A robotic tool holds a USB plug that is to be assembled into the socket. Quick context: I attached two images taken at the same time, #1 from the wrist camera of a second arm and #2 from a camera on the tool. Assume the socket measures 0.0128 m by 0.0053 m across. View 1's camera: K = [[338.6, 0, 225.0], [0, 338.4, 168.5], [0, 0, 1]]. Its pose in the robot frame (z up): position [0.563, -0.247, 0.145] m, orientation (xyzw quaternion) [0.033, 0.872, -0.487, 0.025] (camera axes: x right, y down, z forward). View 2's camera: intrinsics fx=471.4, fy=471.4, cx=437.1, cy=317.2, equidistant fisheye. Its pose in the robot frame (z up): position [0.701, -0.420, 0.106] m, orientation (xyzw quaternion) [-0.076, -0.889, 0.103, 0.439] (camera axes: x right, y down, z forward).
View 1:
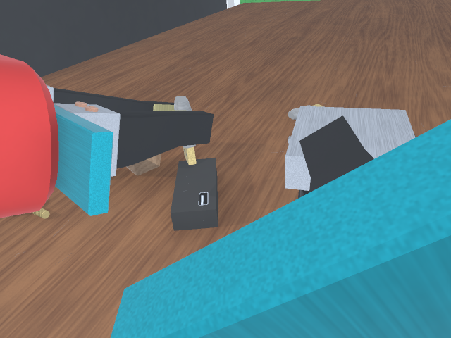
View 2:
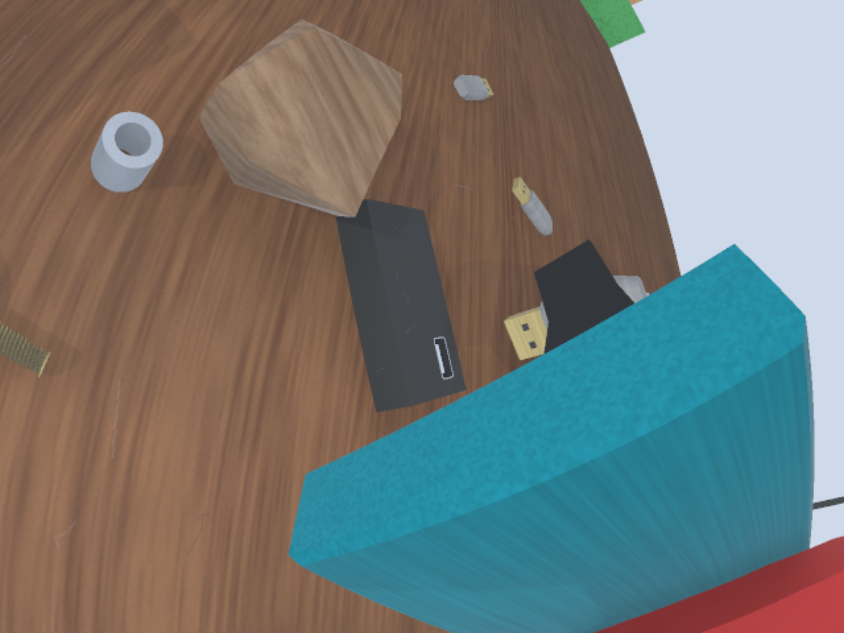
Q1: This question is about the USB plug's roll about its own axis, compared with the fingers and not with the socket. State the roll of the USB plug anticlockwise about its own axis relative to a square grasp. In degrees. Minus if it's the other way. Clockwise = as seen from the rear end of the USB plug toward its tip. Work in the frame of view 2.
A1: -27
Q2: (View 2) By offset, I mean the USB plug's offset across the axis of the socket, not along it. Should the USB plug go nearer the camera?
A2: No
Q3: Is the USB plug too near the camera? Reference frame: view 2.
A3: Yes
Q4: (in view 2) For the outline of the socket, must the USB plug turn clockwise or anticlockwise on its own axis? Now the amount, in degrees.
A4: clockwise, 17°
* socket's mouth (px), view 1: (203, 198)
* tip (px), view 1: (190, 160)
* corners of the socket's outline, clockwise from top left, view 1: (199, 193), (207, 192), (207, 204), (199, 205)
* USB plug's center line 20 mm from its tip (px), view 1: (185, 130)
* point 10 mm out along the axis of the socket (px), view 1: (201, 185)
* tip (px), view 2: (514, 338)
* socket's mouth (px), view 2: (443, 357)
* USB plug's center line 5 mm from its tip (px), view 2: (529, 333)
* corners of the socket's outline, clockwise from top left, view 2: (434, 339), (444, 337), (452, 376), (443, 378)
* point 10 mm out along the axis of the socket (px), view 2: (468, 351)
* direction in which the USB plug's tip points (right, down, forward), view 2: [-0.76, 0.27, 0.59]
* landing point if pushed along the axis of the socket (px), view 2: (434, 359)
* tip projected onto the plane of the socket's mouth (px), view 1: (196, 199)
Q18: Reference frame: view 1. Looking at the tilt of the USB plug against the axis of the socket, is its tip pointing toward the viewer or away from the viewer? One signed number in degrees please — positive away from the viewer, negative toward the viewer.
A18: -1
